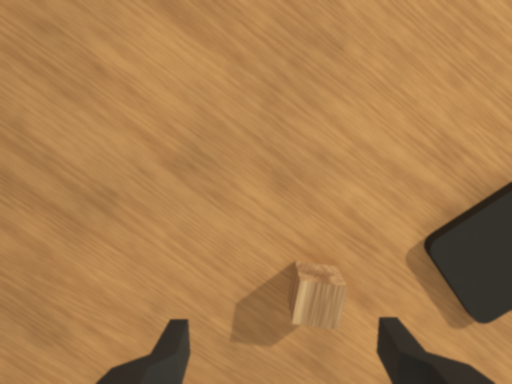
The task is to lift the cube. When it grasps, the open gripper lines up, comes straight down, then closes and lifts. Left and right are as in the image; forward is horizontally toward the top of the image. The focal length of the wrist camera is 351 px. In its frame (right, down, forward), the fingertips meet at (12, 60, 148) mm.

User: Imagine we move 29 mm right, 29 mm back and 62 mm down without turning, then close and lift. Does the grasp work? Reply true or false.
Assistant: false
